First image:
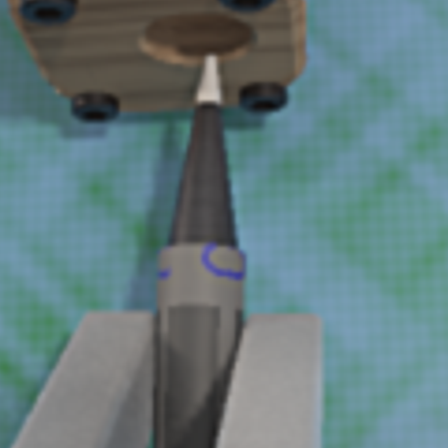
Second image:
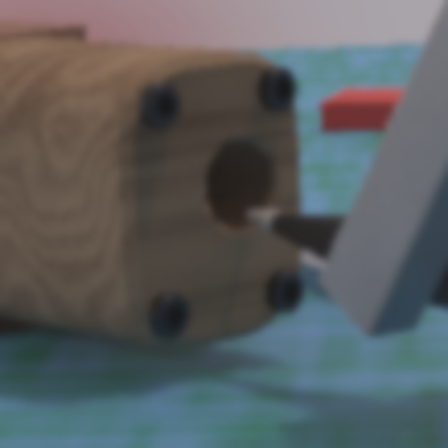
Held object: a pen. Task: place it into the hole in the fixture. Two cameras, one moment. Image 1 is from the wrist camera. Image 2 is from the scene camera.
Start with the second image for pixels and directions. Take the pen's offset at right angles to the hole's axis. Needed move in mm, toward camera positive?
2 mm
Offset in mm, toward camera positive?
-2 mm
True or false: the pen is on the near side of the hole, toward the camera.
False
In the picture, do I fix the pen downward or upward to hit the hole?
Fix it upward in the picture.
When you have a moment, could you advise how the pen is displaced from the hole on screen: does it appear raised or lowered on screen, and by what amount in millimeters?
Lowered, 4 mm
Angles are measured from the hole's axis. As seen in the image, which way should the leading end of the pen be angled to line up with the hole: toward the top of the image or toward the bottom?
bottom
